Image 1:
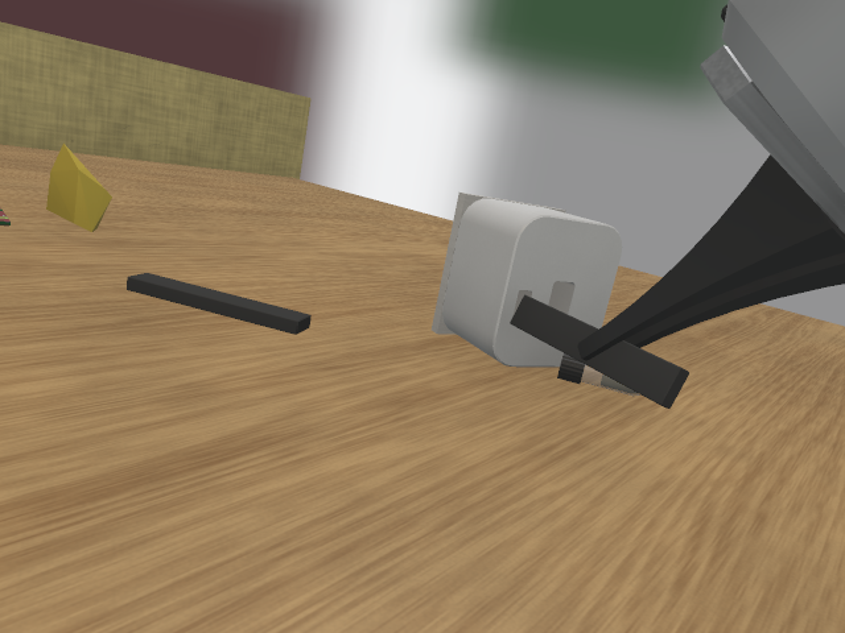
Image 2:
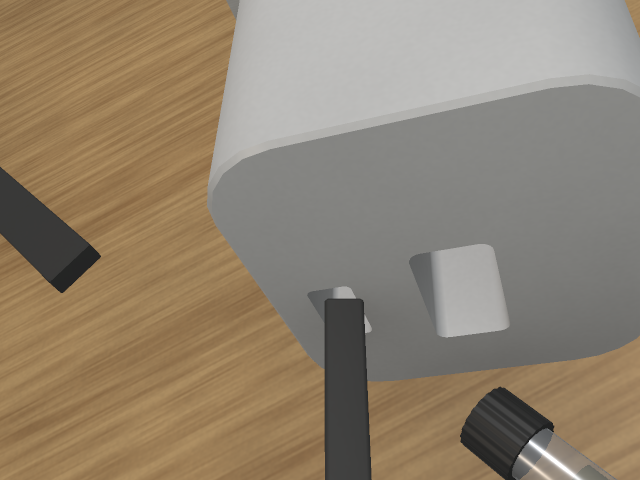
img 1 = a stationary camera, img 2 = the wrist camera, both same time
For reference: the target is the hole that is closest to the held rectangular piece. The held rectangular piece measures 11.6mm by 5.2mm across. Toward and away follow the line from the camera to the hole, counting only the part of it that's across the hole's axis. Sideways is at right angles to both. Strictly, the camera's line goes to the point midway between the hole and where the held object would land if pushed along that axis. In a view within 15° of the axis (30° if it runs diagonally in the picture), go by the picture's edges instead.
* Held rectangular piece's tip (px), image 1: (521, 311)
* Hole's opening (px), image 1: (522, 307)
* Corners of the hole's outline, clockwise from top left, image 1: (519, 289), (532, 290), (524, 324), (511, 323)
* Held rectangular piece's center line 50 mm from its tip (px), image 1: (624, 363)
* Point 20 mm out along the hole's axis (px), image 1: (557, 324)
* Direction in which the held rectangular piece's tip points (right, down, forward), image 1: [-0.49, -0.32, 0.81]
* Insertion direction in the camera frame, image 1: [-0.46, -0.31, 0.83]
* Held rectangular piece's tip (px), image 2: (343, 319)
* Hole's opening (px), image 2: (340, 312)
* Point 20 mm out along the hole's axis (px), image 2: (338, 453)
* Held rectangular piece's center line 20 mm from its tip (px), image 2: (346, 459)
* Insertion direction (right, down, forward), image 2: [0.03, -0.79, 0.61]
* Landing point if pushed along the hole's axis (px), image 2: (343, 318)
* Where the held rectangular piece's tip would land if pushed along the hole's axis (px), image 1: (520, 310)
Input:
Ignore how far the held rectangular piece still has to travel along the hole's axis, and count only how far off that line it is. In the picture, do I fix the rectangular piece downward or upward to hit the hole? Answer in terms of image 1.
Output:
Fix it upward in the picture.
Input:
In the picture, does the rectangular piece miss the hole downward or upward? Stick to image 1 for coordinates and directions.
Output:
It misses downward in the picture.
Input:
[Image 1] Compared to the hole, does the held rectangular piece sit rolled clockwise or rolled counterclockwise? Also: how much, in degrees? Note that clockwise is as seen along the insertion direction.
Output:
Clockwise, 18 degrees
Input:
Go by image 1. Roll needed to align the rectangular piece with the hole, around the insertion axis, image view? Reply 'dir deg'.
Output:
ccw 18
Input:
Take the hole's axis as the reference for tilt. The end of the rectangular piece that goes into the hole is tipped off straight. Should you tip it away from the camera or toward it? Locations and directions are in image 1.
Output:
away
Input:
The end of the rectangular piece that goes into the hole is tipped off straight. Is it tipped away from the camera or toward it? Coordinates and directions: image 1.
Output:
toward
